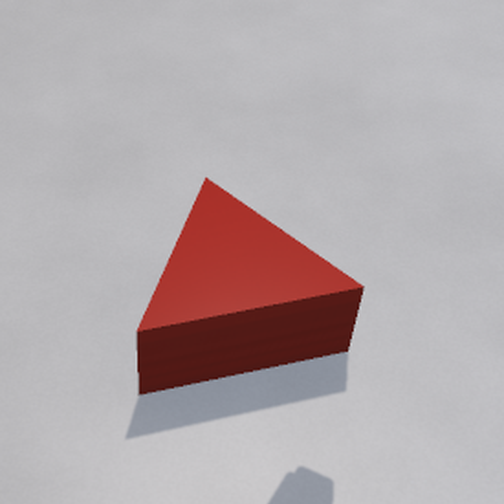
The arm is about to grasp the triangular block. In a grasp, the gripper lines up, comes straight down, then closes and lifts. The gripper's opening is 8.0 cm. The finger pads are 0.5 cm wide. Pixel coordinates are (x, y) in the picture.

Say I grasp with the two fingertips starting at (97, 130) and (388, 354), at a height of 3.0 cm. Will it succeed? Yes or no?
No
